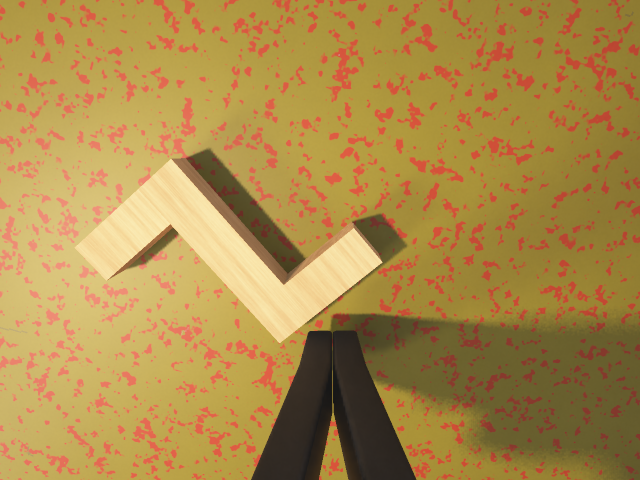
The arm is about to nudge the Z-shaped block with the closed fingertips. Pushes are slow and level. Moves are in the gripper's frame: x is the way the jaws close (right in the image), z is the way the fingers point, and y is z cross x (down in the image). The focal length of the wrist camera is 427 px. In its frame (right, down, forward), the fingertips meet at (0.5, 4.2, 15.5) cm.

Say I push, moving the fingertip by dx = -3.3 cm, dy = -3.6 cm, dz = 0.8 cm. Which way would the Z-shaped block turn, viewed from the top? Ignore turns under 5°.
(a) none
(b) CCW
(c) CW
a

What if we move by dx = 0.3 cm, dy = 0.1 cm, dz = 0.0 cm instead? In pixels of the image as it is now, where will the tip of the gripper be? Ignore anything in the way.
(341, 357)
